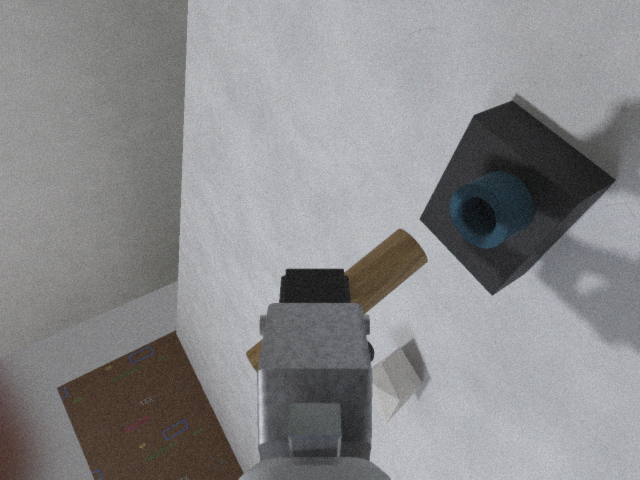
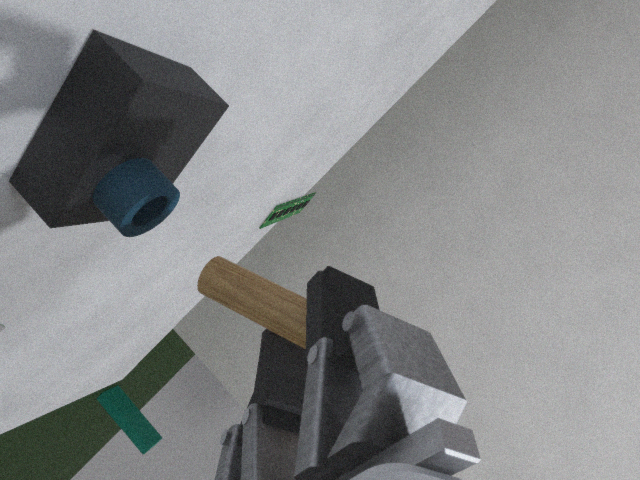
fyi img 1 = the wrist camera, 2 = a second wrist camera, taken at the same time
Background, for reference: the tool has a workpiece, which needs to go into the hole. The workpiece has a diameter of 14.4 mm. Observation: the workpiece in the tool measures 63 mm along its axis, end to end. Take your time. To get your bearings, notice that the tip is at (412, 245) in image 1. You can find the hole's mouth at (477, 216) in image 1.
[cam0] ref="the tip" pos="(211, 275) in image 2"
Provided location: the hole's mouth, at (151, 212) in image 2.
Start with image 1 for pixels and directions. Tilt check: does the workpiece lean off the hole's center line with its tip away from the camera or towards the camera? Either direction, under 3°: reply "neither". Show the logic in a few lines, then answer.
If it were straight, the workpiece would be seen about 53° from end-on
It's seen about 74° from end-on
Its rear end leans 74 - 53 = 21° away from the camera, so its tip points towards the camera
Answer: towards
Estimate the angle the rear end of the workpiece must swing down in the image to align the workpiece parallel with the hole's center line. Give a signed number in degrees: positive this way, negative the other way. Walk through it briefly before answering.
Tip at (412, 245)
20 mm back along its center line: (365, 284)
If it were straight, that would be at (365, 270)
The difference has a component of 12.4 px down in the image
At about 3.2 px/mm, that's 12.4 / 3.2 = 3.9 mm
Its rear end leans asin(3.9 / 20) = 11° that way, so its tip points up in the image
Answer: -11
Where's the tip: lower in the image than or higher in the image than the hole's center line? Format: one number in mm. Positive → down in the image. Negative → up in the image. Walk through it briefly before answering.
Tip at (412, 245), hole at (477, 216)
Gap along the axis ≈ 30.9 mm
Pushed straight in, it lands at (474, 213)
Its miss has a component of 4.4 px up in the image
Scale that way ≈ 2.81 px/mm
Offset = 4.4 / 2.81 = 1.6 mm
Answer: -1.6
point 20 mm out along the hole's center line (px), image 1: (438, 237)
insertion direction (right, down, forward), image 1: [0.82, -0.37, 0.44]
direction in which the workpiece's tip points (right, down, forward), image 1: [0.78, -0.62, 0.12]
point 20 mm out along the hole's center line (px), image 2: (188, 252)
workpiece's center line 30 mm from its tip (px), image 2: (284, 312)
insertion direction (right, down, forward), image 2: [-0.70, -0.71, 0.13]
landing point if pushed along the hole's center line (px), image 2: (153, 212)
